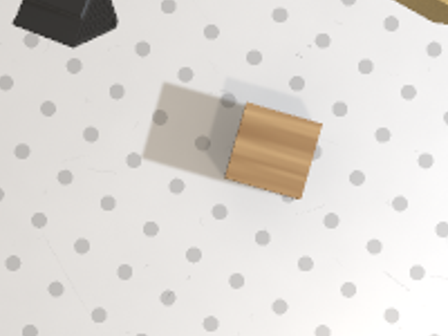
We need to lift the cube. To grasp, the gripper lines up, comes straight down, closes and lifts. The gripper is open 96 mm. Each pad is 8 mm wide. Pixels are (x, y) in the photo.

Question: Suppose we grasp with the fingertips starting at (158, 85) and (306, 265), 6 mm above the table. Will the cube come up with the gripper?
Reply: No.
